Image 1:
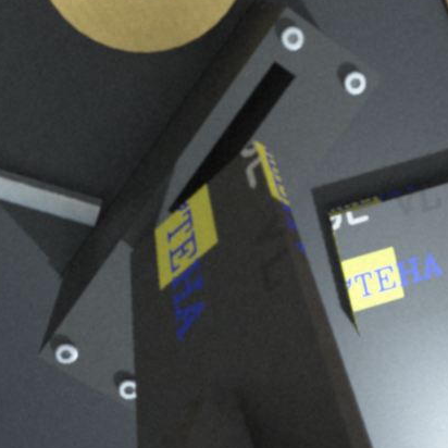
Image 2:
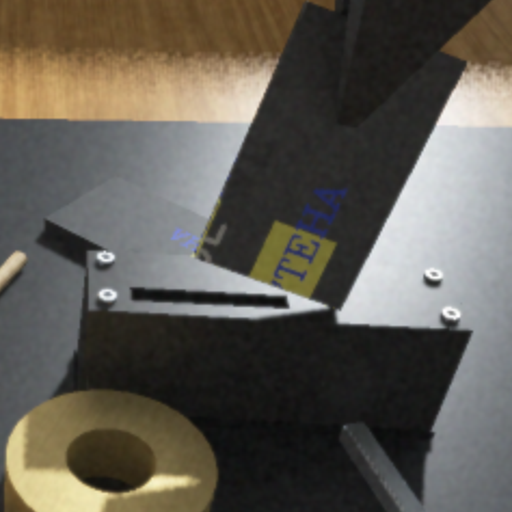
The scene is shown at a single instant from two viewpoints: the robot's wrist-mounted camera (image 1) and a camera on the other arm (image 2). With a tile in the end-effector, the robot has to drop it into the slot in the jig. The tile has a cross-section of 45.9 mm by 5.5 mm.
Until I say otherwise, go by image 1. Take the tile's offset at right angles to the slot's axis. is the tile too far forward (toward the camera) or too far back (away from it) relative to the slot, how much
too far back, 10.5 mm

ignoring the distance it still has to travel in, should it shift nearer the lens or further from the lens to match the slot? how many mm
nearer the lens, 10.5 mm

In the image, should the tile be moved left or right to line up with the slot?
Right

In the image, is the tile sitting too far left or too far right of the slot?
Left

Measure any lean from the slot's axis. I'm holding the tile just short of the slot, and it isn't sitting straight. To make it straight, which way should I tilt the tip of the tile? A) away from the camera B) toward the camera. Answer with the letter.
A

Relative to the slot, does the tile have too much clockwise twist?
Yes.

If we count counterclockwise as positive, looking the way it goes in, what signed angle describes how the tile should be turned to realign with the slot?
5°

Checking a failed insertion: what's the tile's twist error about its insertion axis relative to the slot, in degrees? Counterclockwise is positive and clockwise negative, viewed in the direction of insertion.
-5°
